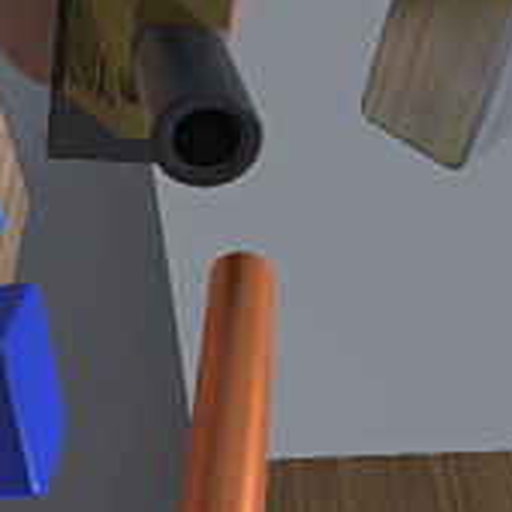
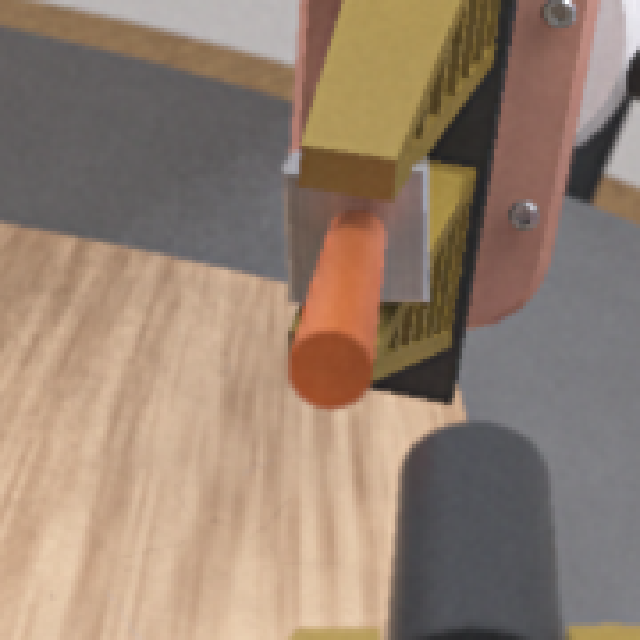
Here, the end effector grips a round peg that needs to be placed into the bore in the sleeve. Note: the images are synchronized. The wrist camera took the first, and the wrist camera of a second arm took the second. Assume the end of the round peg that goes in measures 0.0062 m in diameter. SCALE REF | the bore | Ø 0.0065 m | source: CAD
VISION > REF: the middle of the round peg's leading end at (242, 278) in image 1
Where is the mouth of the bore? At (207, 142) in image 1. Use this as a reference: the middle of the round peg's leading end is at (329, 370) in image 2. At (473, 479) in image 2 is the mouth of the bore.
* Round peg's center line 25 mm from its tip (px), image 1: (224, 475)
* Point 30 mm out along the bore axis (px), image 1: (267, 351)
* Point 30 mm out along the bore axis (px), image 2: (471, 280)
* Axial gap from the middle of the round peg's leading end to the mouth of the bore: 7 mm
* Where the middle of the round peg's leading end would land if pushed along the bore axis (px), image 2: (320, 423)
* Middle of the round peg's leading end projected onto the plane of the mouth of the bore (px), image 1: (231, 239)
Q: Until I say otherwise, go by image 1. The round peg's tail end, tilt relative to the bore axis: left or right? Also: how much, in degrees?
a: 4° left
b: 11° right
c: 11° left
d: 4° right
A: c
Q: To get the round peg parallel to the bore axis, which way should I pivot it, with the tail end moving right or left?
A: Right
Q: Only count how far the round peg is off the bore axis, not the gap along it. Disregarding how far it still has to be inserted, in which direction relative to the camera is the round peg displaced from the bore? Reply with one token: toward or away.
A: away
